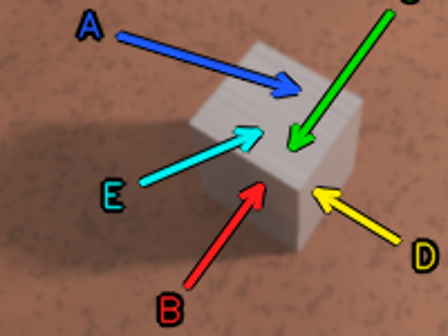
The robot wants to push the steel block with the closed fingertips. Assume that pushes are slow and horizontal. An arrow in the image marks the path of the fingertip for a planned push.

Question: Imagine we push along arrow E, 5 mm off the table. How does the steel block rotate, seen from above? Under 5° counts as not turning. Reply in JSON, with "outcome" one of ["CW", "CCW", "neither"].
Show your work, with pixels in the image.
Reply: The push goes from [142, 182] to [257, 132].
In the image, it goes mostly right.
The center of mass is at [278, 149]. Projected to the push's height, it's at [279, 173].
The push's line passes above the center of mass.
Pushing right, above the center of mass, turns it clockwise.
Answer: {"outcome": "CW"}
